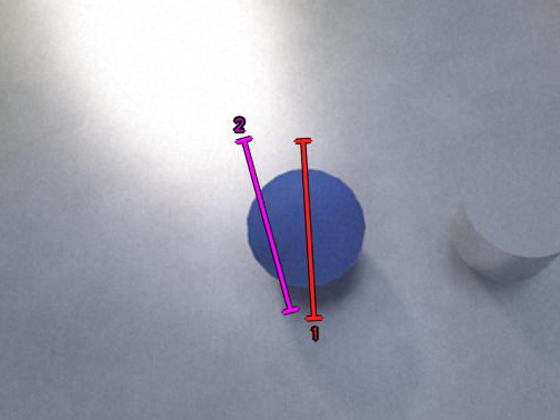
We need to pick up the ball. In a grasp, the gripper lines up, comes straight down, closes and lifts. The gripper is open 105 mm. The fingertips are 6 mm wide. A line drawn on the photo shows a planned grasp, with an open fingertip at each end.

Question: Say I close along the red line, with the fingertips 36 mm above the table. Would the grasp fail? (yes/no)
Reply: no
